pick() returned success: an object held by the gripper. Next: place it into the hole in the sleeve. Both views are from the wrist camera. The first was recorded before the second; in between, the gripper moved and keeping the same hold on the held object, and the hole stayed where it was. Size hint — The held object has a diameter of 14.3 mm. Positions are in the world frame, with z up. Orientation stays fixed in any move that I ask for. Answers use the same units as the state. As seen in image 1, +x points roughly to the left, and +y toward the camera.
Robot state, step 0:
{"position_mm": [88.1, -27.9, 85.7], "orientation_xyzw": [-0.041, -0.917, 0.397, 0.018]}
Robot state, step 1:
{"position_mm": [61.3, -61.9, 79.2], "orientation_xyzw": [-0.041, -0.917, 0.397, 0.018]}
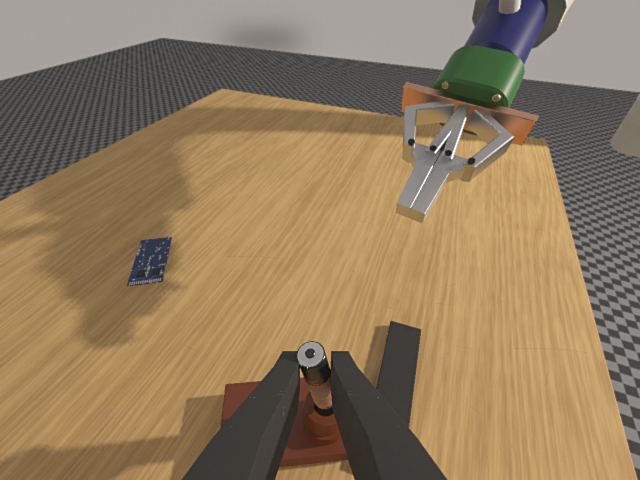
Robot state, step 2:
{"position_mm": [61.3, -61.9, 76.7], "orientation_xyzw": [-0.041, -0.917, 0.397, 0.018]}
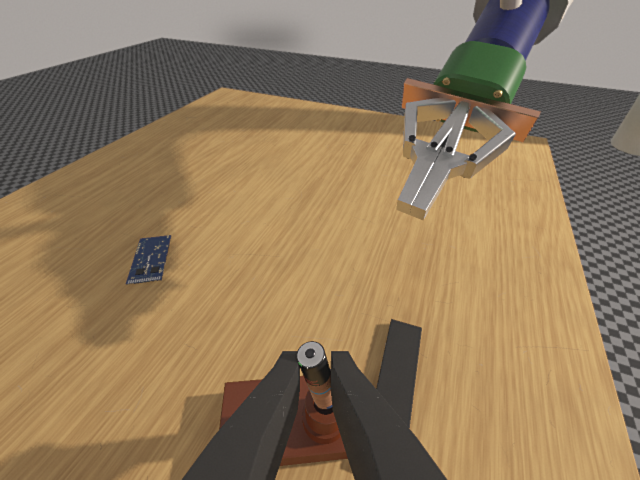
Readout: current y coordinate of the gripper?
-61.9 mm
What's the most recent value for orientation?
[-0.041, -0.917, 0.397, 0.018]
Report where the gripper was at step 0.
[88.1, -27.9, 85.7]
